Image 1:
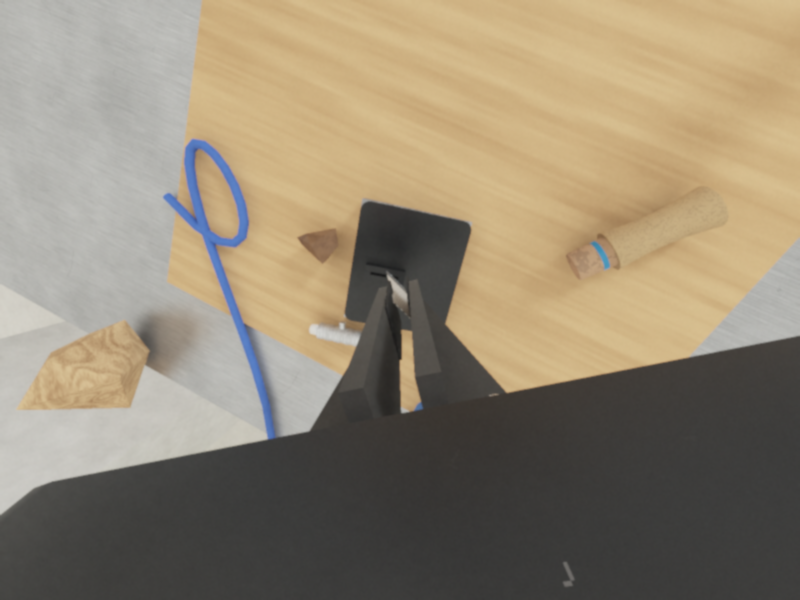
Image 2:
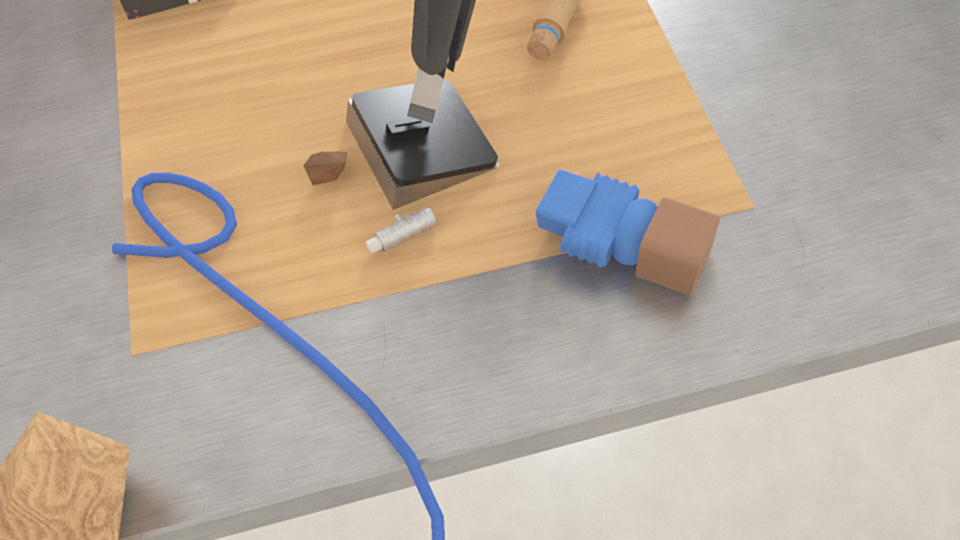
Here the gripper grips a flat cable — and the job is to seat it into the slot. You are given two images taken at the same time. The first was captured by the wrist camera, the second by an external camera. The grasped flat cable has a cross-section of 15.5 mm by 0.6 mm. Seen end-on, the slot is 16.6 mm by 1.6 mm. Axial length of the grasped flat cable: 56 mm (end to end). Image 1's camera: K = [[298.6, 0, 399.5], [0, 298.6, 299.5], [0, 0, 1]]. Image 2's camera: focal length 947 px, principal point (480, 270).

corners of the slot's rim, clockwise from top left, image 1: (371, 272), (398, 277), (397, 279), (370, 274)
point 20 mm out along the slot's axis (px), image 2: (413, 97)
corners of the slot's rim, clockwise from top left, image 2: (394, 125), (420, 120), (421, 122), (395, 127)
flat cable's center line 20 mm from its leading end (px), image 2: (426, 92)

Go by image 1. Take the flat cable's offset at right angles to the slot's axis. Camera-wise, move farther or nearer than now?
Nearer

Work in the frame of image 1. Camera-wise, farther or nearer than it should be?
Farther

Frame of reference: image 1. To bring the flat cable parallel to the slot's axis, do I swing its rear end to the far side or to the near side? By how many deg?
far side, 1°
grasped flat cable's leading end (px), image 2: (419, 119)
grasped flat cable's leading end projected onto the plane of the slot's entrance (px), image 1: (395, 278)
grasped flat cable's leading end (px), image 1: (395, 279)
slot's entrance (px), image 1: (384, 276)
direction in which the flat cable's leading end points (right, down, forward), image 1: [-0.09, -0.32, 0.94]
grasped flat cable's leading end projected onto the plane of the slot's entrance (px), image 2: (419, 122)

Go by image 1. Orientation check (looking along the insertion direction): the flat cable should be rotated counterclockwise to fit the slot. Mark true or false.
True

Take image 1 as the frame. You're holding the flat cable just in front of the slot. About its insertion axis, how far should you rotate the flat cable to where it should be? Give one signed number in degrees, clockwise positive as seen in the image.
-35°
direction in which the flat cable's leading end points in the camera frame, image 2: [-0.24, 0.66, 0.71]
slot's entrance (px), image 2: (408, 123)

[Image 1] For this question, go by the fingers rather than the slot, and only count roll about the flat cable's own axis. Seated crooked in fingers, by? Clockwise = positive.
-30°

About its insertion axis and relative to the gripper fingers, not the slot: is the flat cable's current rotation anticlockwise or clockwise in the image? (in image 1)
anticlockwise
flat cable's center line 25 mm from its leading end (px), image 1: (399, 292)
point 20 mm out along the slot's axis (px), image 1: (383, 285)

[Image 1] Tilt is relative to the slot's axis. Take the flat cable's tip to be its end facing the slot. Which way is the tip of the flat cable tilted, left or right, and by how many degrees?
Left, 4 degrees

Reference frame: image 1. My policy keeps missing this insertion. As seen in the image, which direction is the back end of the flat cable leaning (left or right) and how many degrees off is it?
Right, 4 degrees

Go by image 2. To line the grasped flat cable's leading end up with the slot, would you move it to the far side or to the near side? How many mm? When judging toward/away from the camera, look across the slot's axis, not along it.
near side, 3.1 mm
